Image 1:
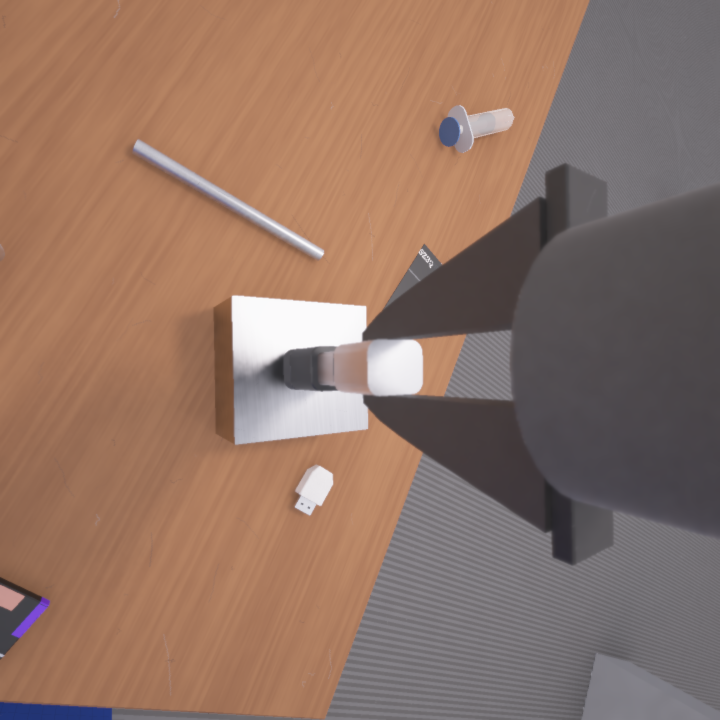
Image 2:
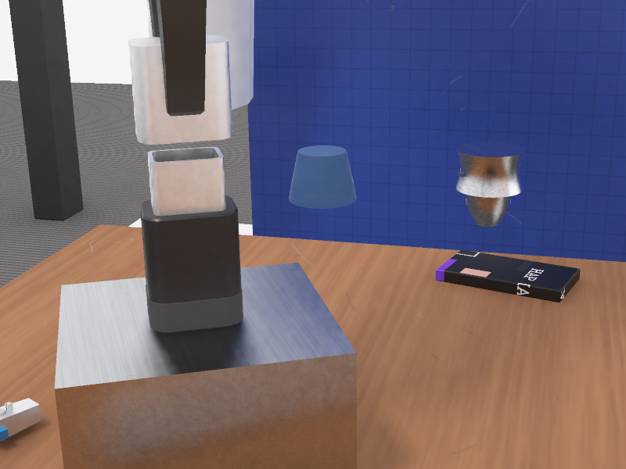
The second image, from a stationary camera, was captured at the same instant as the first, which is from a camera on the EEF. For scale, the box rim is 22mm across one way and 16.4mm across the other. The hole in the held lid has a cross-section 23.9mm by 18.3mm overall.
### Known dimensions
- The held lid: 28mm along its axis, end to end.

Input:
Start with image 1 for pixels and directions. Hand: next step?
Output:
It's lined up and straight, so push it straight on.
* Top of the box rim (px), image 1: [353, 368]
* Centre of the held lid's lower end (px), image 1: [359, 367]
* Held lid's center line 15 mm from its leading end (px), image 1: [378, 367]
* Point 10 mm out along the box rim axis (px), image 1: [364, 367]
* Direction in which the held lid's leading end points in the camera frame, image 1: [-0.54, 0.01, 0.84]
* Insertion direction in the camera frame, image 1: [-0.54, 0.01, 0.84]
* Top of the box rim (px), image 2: [185, 154]
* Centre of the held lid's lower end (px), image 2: [183, 134]
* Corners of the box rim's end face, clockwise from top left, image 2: [146, 151], [217, 146], [224, 158], [150, 163]
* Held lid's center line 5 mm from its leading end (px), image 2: [182, 118]
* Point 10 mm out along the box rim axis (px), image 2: [183, 122]
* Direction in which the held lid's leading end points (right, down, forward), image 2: [0.02, 0.95, 0.32]
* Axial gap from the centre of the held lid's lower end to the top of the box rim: 6 mm
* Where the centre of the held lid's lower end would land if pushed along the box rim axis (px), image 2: [185, 154]
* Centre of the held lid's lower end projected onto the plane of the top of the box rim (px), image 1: [353, 368]
